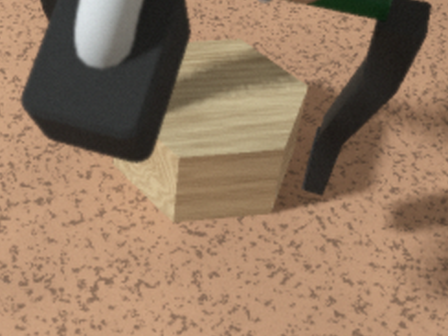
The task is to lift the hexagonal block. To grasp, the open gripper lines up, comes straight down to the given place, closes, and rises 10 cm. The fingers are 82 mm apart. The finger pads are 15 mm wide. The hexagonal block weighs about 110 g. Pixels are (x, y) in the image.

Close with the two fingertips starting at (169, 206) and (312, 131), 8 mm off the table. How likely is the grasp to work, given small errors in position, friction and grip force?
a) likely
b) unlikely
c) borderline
c
